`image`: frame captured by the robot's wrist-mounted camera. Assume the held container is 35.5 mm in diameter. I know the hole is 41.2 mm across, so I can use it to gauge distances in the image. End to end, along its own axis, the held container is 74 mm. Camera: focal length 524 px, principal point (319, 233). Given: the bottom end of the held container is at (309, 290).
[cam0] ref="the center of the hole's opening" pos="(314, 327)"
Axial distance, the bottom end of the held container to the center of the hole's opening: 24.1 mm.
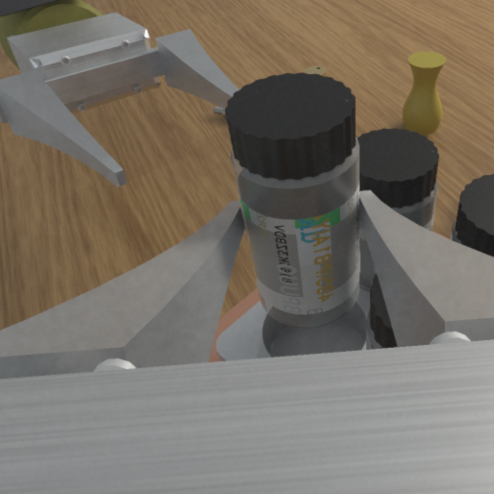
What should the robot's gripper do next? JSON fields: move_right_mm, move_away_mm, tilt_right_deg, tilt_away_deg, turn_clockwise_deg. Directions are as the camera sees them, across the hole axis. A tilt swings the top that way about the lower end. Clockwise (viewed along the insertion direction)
{"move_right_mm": 0.6, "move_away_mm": 1.7, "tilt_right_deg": 0, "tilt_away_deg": 0, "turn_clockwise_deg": 0}
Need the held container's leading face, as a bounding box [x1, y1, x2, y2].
[265, 258, 353, 326]
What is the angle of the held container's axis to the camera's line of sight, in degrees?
41
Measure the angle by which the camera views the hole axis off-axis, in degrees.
37
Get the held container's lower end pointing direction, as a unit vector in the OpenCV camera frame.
[0.05, 0.73, 0.69]
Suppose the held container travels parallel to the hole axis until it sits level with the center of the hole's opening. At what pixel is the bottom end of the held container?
(313, 331)
